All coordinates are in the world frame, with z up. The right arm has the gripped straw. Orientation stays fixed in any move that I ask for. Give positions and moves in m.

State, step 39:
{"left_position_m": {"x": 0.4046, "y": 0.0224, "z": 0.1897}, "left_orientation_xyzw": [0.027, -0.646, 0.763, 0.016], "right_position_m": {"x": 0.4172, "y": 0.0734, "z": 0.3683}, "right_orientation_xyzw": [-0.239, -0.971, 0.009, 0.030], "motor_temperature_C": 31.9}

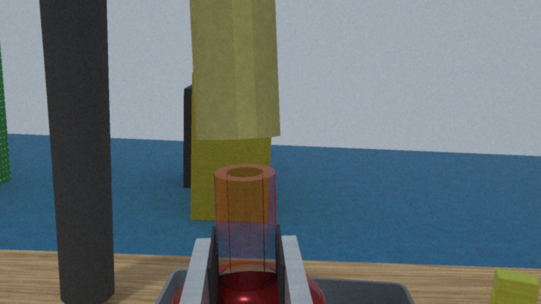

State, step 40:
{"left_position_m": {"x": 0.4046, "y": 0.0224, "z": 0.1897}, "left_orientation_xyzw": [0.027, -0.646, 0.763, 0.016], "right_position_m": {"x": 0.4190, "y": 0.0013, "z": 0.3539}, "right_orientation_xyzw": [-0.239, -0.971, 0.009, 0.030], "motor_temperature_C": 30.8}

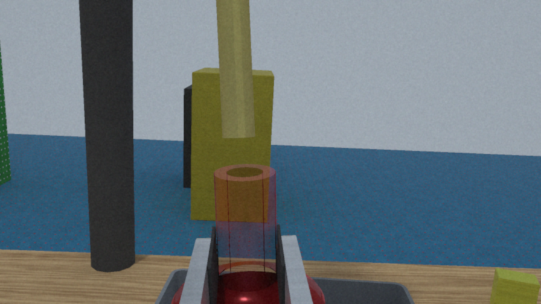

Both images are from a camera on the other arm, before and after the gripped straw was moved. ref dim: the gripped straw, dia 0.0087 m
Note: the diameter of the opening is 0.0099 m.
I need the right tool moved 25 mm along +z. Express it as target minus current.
{"x": 0.0000, "y": 0.0000, "z": 0.0250}
